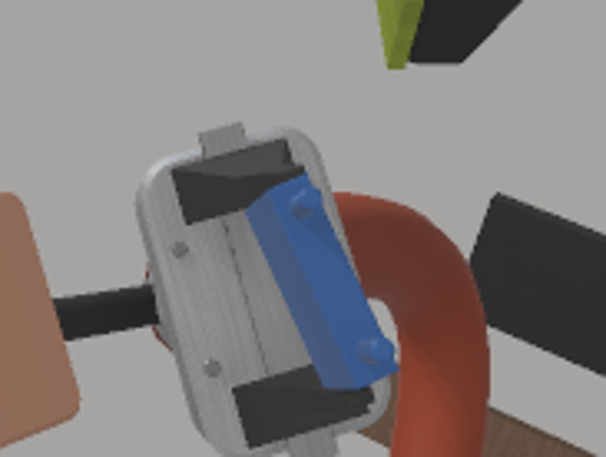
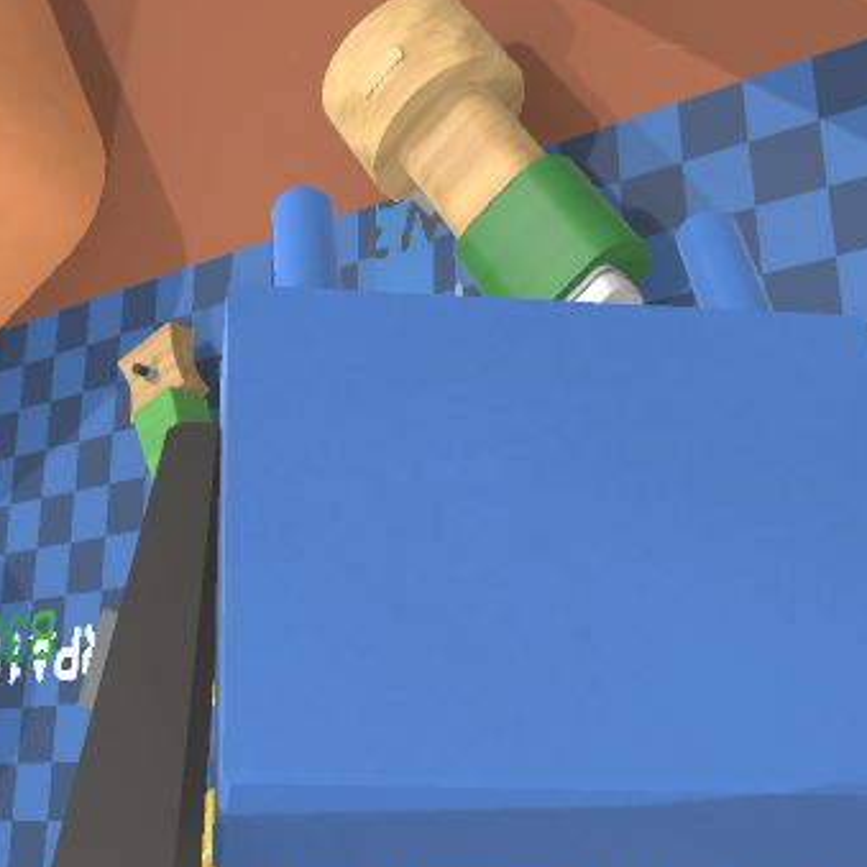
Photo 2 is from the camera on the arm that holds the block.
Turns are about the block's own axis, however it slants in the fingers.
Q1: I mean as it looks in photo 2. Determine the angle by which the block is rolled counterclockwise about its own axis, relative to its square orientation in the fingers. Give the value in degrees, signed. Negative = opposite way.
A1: -8
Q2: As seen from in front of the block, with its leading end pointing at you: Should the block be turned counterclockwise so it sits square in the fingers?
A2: No
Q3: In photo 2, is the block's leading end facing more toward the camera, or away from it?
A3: Away
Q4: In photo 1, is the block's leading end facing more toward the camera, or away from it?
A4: Toward
